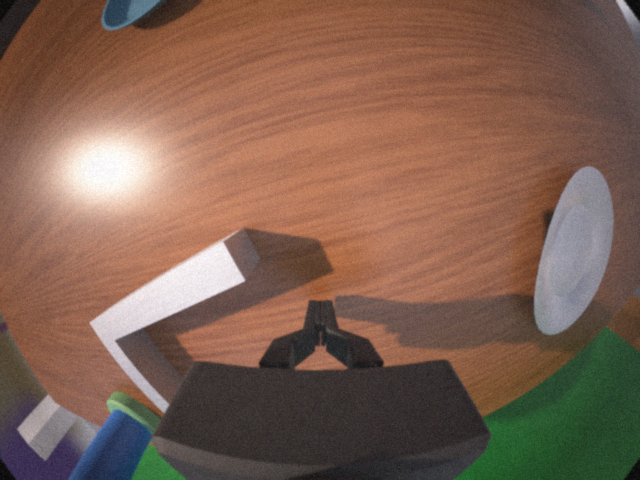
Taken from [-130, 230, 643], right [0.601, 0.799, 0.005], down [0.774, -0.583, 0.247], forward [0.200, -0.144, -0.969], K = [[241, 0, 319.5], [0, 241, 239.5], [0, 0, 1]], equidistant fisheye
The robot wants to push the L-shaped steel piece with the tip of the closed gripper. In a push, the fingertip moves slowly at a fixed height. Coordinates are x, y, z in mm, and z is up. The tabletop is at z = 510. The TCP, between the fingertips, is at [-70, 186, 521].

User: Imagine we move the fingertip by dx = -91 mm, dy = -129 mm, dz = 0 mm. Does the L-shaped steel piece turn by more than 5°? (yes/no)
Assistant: yes
